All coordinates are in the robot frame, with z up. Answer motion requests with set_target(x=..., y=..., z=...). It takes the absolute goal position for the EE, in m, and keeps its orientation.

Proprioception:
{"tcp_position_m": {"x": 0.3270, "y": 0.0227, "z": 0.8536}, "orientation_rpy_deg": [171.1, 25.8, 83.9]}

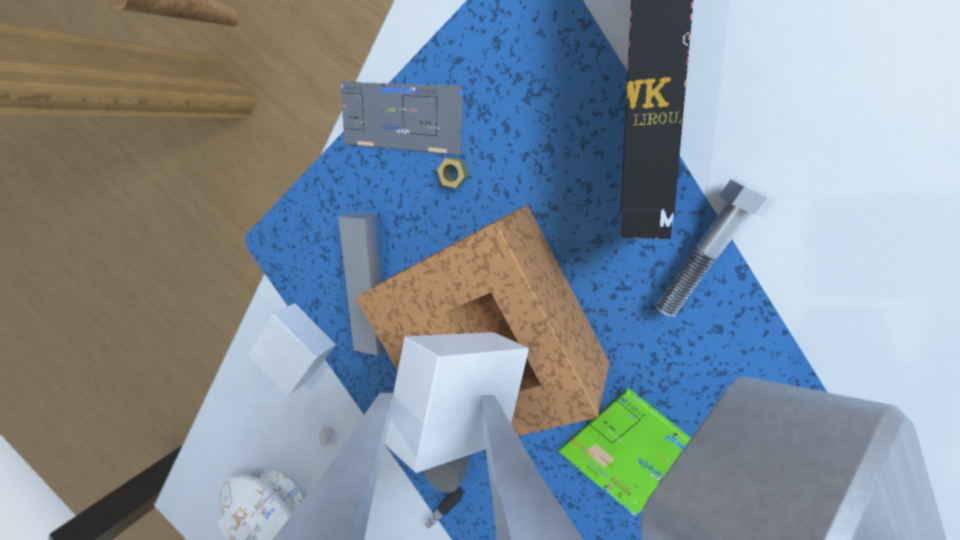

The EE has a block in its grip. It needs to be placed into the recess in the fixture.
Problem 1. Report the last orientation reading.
[171.1, 25.8, 83.9]
